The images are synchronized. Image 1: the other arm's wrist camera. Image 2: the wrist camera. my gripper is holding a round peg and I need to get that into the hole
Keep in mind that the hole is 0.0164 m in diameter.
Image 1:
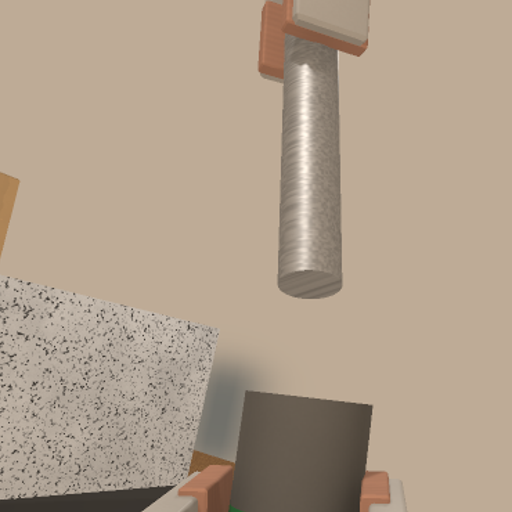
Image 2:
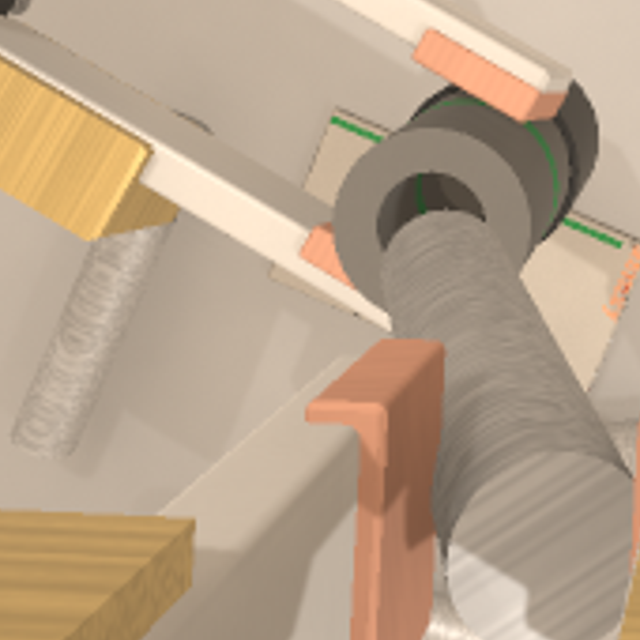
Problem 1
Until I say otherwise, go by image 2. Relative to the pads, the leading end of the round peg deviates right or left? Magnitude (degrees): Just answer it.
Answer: left, 17°
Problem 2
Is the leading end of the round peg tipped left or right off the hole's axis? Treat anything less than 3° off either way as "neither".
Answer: left
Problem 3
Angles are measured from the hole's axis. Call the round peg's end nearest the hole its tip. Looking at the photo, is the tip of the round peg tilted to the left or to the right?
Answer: To the left.
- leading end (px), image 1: (310, 285)
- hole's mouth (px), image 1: (309, 397)
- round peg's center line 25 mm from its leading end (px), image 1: (310, 201)
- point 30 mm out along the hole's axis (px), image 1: (325, 272)
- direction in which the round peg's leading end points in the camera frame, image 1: [0.04, 0.93, -0.37]
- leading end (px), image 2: (443, 270)
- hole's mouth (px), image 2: (431, 226)
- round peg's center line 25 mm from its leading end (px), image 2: (463, 322)
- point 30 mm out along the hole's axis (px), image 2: (380, 278)
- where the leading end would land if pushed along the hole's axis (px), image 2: (483, 223)
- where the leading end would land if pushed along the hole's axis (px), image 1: (295, 396)
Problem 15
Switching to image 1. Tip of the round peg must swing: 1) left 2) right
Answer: 1
